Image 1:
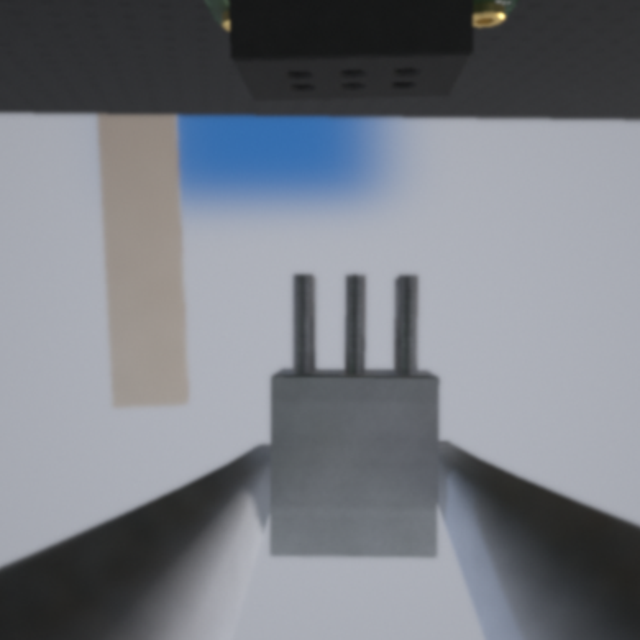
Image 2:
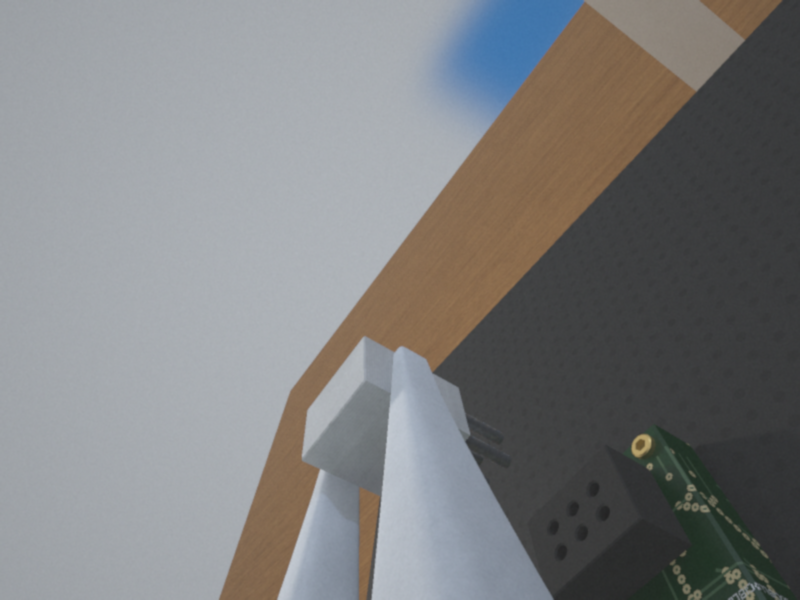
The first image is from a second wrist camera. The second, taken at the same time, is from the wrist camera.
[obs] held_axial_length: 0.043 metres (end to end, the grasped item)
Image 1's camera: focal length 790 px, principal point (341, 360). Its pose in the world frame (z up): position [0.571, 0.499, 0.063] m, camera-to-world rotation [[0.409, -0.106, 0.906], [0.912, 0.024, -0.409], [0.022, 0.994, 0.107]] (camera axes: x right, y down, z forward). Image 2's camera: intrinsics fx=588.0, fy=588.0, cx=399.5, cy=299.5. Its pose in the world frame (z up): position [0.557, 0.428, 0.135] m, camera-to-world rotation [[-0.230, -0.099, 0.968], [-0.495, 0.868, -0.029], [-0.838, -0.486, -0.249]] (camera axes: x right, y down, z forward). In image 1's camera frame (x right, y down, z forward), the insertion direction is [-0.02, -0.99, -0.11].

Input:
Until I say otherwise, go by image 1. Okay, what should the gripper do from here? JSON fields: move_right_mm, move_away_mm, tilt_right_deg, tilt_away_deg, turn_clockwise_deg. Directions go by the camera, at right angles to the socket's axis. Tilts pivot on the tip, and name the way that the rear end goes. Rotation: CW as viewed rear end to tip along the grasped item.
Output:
{"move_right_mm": 0.0, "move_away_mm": -0.1, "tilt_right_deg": 2, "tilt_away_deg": 3, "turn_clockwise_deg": 0}
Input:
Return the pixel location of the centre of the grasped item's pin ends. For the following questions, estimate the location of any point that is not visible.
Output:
(355, 276)
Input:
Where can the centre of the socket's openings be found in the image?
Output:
(351, 80)
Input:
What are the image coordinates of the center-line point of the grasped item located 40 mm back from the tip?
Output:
(353, 526)
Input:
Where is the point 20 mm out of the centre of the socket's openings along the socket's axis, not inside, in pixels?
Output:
(354, 212)
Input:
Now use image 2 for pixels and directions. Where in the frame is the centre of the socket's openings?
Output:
(576, 520)
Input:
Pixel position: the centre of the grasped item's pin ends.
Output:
(482, 471)
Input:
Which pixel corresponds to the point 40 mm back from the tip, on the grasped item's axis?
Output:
(342, 401)
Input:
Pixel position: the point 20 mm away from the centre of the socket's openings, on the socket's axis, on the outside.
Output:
(515, 488)
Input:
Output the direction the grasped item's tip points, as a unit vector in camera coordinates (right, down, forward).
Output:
[0.82, 0.48, 0.31]
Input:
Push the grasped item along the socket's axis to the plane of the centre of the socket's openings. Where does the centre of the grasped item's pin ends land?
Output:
(576, 520)
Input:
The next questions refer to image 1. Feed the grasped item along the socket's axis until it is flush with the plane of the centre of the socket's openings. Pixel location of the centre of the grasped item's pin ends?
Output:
(351, 80)
